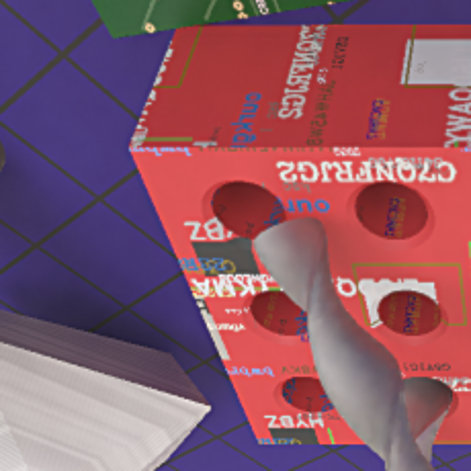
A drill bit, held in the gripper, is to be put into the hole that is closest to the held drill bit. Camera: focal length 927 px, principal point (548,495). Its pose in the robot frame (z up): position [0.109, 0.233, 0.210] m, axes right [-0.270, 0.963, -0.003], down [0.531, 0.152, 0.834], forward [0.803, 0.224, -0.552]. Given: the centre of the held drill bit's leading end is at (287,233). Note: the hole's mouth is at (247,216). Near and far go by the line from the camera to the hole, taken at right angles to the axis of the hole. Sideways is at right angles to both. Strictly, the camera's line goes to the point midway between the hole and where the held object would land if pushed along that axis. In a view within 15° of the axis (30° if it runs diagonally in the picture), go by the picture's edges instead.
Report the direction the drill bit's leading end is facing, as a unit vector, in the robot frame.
[-0.01, -0.49, -0.87]

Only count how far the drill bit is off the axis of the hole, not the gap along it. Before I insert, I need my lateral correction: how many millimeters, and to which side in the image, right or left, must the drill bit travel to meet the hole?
7.1 mm, left

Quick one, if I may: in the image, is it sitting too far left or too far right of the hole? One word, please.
right

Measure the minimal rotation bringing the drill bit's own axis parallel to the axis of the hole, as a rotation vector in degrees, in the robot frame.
[29, -1, 0]
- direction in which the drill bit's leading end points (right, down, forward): [-0.47, -0.81, 0.36]
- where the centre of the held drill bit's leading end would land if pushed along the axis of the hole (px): (290,219)

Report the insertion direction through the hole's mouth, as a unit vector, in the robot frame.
[0.00, 0.00, -1.00]
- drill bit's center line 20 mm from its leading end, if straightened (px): (267,315)

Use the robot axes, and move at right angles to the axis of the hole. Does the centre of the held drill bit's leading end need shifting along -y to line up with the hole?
yes
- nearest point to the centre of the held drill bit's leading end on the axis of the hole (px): (243,230)
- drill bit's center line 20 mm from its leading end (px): (330,316)

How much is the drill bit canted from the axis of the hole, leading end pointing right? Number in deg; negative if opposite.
-29

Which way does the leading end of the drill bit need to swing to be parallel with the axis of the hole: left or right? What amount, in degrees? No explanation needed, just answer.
29° right
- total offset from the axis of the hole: 7.5 mm
